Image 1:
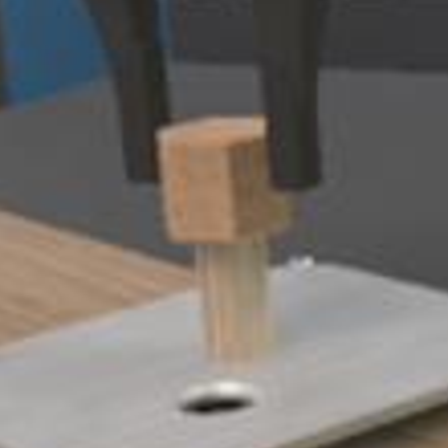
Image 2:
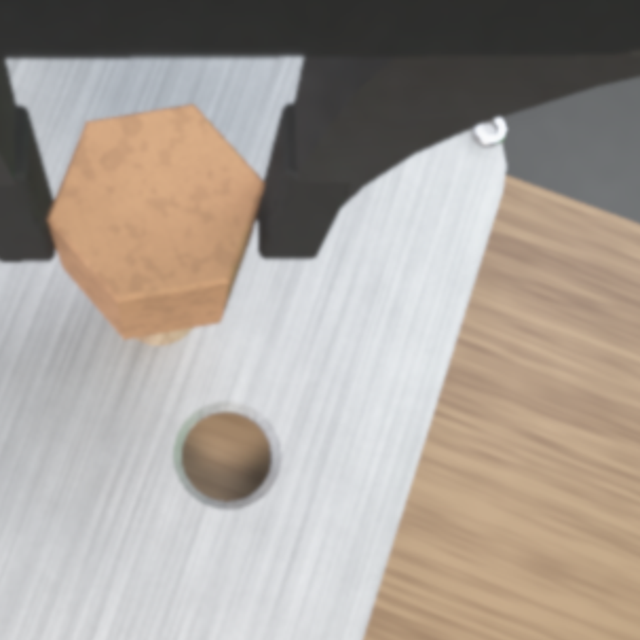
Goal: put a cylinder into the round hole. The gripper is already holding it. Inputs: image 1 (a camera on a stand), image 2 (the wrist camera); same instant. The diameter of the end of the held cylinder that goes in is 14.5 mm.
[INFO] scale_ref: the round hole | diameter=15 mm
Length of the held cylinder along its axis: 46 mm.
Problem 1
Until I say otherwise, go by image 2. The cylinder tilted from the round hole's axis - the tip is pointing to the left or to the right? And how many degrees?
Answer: 0°
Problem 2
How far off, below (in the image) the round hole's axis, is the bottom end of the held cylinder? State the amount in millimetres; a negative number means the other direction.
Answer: -25.4
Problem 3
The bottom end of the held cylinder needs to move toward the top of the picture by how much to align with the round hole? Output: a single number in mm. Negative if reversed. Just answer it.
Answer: -25.4
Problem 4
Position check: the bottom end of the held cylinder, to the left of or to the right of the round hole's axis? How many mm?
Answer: 11.2 mm left
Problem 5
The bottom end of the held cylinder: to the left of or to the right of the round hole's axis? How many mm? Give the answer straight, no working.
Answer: 11.2 mm left
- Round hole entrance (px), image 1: (216, 398)
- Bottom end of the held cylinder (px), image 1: (240, 351)
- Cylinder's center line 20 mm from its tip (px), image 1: (231, 257)
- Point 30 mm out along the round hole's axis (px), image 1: (200, 247)
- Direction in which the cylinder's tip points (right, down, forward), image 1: [0.09, 0.94, 0.33]
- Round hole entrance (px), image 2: (227, 455)
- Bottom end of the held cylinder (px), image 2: (158, 303)
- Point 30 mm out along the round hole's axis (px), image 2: (242, 427)
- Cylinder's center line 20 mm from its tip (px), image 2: (158, 266)
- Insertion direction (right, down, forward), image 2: [-0.01, 0.19, 0.98]
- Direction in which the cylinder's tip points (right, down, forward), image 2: [-0.01, 0.19, 0.98]
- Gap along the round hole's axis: 0.2 mm
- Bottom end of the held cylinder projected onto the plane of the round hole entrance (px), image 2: (158, 303)
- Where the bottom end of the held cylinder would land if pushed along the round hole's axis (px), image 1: (240, 352)
